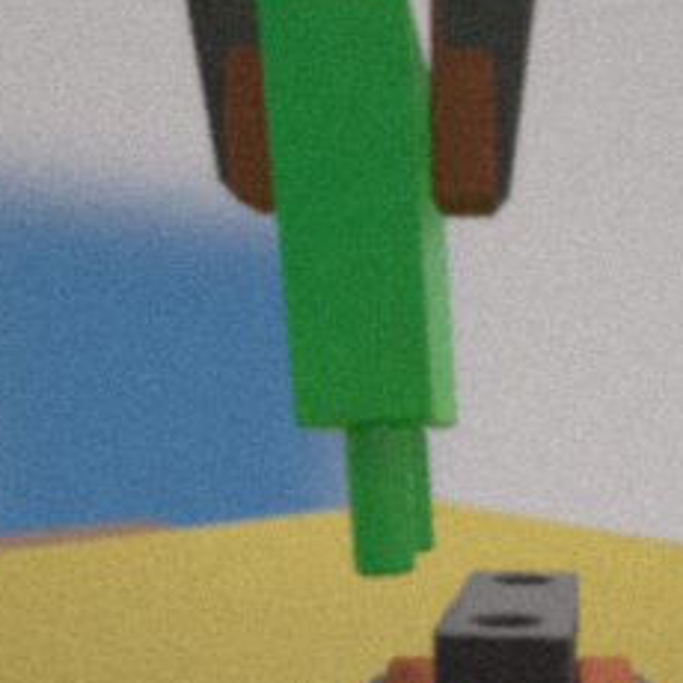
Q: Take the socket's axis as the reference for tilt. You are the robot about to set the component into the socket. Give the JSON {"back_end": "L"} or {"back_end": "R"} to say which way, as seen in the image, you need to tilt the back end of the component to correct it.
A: {"back_end": "R"}

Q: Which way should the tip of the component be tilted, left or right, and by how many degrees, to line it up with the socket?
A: Left, 3 degrees

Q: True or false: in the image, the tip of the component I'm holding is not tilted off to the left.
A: True

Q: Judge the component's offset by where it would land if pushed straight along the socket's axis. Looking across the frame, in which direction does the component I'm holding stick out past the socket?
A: To the left.

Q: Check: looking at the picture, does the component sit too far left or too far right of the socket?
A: Too far left

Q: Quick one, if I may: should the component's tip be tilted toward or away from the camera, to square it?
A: Away

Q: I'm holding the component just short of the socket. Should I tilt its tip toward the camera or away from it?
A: Away from the camera.

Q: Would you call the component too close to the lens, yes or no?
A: Yes

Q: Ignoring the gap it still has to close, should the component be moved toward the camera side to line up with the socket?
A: No
